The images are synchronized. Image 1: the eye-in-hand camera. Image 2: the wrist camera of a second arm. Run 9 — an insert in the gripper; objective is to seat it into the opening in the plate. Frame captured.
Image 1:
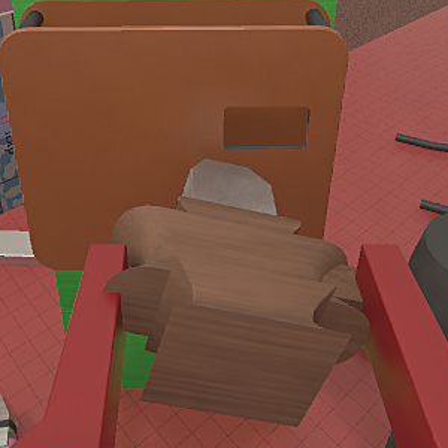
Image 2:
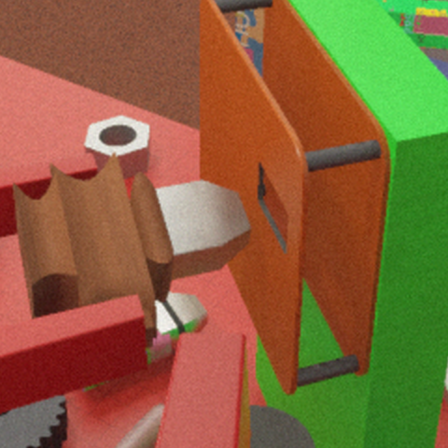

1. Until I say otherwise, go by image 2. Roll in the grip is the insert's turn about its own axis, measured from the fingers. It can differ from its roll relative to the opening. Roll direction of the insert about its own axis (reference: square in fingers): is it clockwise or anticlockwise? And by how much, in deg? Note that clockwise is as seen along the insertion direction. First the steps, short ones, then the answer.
Across its tip, its midline runs from (236, 199) to (250, 236)
Square in the fingers, that would run from (236, 203) to (250, 232)
So it's rolled about 15° clockwise
Answer: clockwise, 15 degrees

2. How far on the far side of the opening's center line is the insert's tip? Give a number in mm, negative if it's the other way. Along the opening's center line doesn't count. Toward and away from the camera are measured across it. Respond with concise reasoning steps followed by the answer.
Image 2: tip at (243, 217), opening at (272, 206)
Image 1: tip at (223, 173), opening at (265, 128)
Let g be the gap along the axis, d the offset away from image 2's camera, and s the offset downward in image 2
s ≈ 1.4 mm
In image 2 it looks 8.8 mm out along the axis: 0.96 g + 0.27 d = 8.8
In image 1 it looks -15.0 mm across the axis (right is positive): -0.89 d + 0.46 s = -15.0
Solving: g = 4.2 mm, d = 17.6 mm
Answer: +17.6

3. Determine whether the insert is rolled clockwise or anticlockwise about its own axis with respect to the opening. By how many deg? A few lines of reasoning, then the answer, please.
Across its tip, its midline runs from (236, 199) to (250, 236)
Matched to the opening, that would run from (236, 203) to (250, 232)
So it's rolled about 15° clockwise
Answer: clockwise, 15 degrees
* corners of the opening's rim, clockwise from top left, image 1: (223, 106), (310, 106), (305, 149), (222, 149)
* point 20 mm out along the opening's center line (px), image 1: (275, 170)
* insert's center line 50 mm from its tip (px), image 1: (236, 317)
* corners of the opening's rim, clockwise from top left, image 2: (258, 159), (288, 213), (286, 256), (257, 200)
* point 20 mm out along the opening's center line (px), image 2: (201, 221)
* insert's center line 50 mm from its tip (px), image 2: (68, 253)
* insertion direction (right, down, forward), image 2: [0.94, -0.13, 0.32]
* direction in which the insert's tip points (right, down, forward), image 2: [0.94, -0.13, 0.32]
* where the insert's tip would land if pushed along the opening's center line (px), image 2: (257, 215)
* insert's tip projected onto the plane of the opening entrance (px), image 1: (222, 164)
